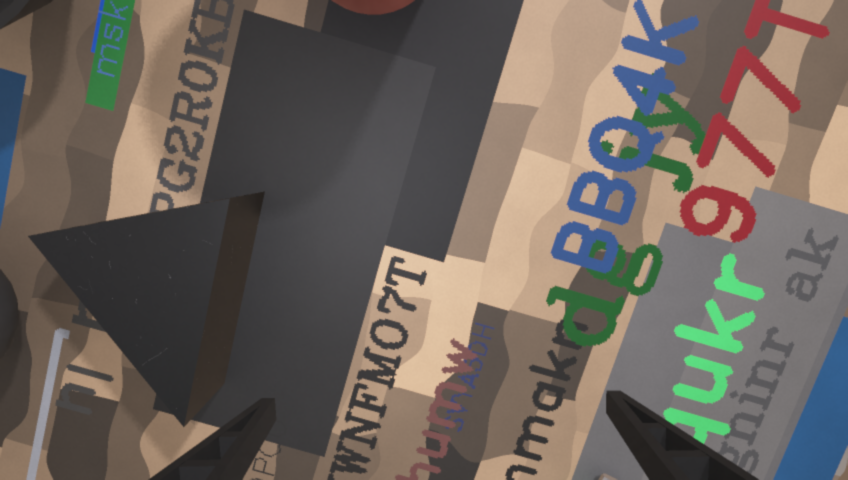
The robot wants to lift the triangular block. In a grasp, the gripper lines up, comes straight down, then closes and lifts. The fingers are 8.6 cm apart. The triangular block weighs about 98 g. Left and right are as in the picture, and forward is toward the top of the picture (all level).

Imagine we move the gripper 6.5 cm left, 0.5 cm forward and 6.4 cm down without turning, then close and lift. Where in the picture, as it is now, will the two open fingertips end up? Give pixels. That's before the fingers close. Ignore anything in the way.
(152, 316) and (378, 311)

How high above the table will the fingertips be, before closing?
2.5 cm

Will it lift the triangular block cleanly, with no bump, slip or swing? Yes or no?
No
